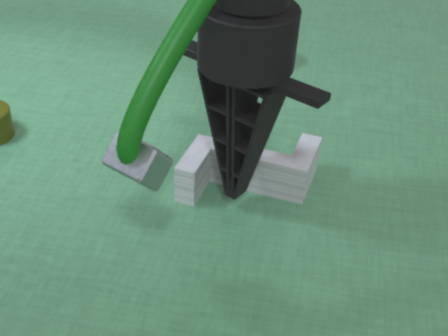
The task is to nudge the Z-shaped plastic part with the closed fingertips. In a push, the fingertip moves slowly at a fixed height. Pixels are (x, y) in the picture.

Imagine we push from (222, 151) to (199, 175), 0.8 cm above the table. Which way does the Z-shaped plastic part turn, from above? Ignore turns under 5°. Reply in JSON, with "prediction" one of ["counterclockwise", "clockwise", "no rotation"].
{"prediction": "counterclockwise"}
